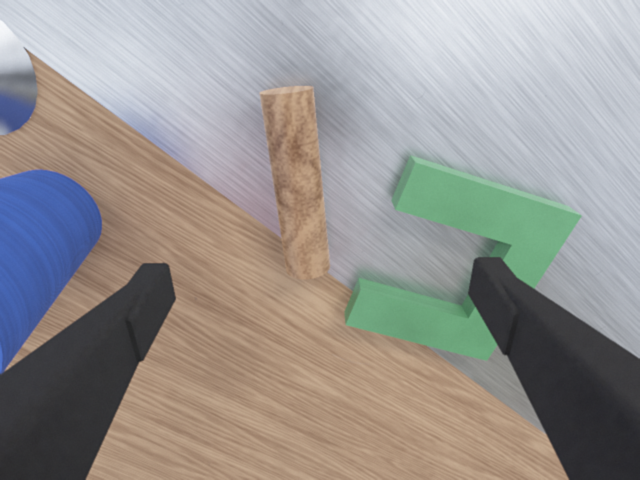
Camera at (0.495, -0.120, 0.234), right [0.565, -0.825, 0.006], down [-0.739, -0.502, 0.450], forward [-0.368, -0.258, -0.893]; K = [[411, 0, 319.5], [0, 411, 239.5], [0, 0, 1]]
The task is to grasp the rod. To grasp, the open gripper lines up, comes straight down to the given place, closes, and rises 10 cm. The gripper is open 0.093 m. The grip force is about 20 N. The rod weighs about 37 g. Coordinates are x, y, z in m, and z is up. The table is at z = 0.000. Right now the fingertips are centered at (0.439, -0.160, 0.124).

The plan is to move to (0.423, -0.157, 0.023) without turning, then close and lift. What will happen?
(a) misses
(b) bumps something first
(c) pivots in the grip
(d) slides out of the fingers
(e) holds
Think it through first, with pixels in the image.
Open fingertips: (213, 199) and (384, 196)
Their height above the table: 0.023 m
Way in: clear.
The fingers overlap it by 0.005 m from their tips.
They meet a corner or a slope.
That's too steep for friction to hold.
Answer: d

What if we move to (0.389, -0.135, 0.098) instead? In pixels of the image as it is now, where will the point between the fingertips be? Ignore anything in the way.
(199, 301)

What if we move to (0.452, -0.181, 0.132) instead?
(406, 295)
